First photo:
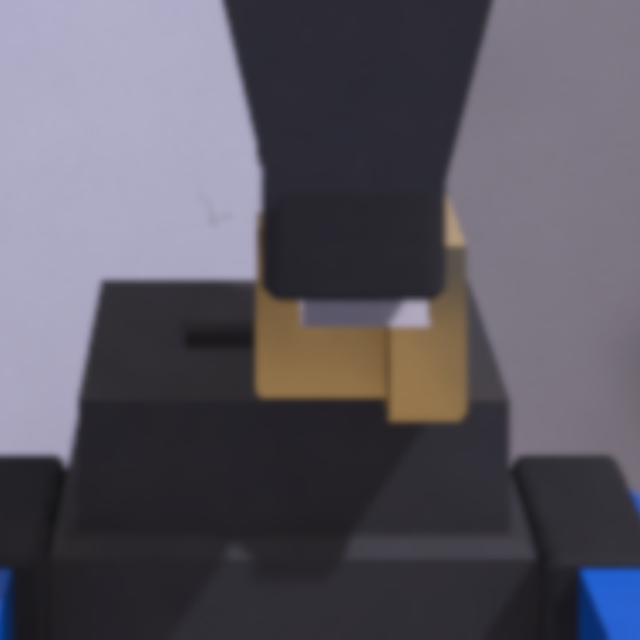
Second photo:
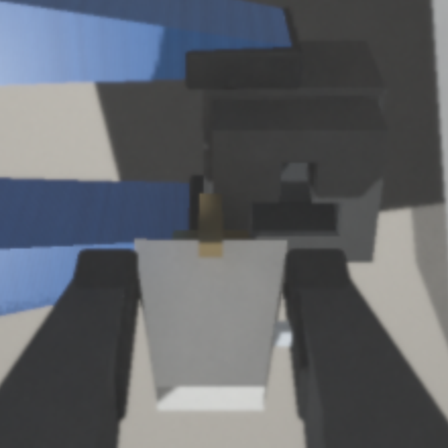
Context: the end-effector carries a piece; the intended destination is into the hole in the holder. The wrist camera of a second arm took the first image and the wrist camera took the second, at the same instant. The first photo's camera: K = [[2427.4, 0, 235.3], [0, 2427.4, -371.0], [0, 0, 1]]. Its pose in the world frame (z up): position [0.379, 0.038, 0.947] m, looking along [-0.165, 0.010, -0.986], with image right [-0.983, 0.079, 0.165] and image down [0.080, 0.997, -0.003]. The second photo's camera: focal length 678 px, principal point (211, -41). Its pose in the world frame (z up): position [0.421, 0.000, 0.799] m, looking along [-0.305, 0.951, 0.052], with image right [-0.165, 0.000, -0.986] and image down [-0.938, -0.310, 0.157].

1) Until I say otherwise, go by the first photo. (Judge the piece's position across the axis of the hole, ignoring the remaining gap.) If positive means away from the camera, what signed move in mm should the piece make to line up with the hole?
+12.6 mm
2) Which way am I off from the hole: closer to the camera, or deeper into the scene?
Closer to the camera.
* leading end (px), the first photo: (355, 388)
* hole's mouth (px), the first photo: (289, 335)
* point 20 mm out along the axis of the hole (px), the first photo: (289, 17)
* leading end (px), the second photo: (210, 222)
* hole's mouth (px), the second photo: (296, 200)
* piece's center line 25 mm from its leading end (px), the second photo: (210, 382)
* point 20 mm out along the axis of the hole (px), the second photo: (315, 317)
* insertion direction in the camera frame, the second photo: [0.00, -0.38, 0.92]
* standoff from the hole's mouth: 0.8 mm
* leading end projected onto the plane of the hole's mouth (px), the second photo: (210, 218)
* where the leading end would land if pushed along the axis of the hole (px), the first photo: (355, 402)
